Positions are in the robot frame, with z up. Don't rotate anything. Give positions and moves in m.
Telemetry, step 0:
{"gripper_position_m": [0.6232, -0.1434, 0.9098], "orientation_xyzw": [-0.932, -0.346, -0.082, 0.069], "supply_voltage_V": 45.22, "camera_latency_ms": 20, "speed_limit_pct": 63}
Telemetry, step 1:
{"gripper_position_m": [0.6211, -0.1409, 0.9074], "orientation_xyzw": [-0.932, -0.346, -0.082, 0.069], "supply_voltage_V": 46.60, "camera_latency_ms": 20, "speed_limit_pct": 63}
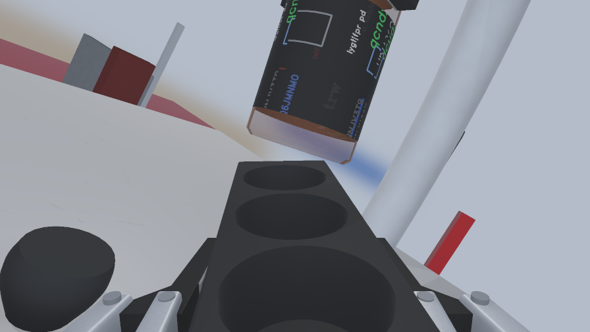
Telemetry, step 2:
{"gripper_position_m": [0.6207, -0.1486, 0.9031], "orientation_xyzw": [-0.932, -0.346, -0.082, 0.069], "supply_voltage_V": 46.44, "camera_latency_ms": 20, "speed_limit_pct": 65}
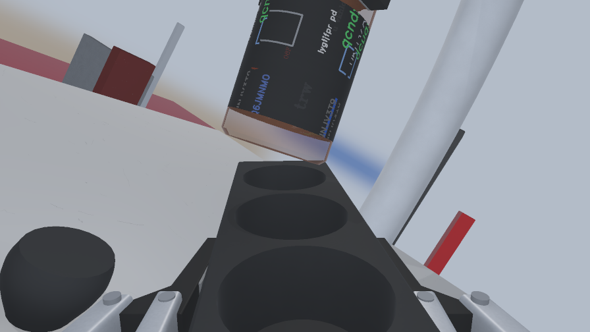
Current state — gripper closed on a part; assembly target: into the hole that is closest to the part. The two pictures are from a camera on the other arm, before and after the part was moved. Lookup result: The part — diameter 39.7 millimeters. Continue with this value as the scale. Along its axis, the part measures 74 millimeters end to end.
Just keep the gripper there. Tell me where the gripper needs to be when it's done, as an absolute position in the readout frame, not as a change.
[0.6207, -0.1486, 0.9031]
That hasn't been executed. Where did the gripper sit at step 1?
[0.6211, -0.1409, 0.9074]
